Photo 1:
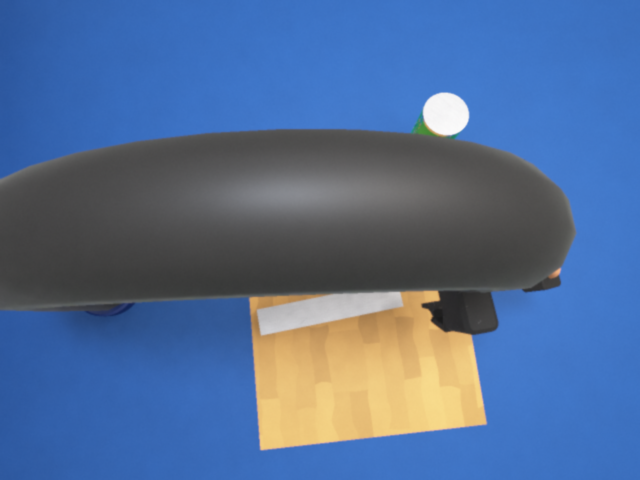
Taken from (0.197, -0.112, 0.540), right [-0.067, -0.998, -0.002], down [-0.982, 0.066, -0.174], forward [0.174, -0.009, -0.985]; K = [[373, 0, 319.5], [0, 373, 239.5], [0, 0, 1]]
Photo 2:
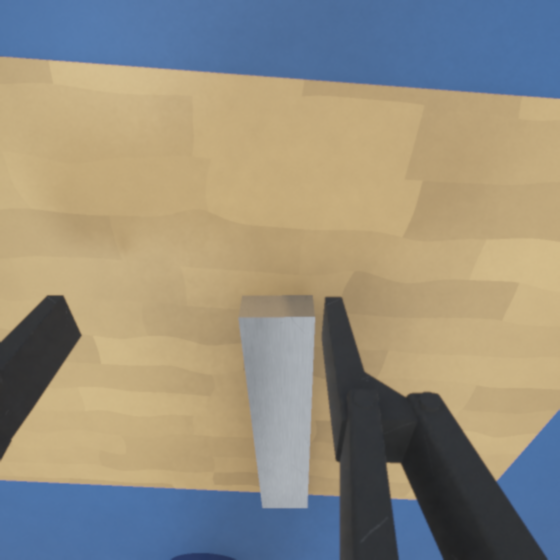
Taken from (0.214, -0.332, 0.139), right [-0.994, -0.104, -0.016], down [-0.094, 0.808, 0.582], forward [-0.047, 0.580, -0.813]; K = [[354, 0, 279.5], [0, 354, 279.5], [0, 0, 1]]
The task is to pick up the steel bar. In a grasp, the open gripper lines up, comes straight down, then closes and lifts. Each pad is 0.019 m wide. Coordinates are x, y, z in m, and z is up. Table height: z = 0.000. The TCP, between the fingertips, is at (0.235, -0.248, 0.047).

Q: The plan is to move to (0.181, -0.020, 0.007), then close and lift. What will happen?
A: It swings in the fingers, since they grip too far from its center of mass.
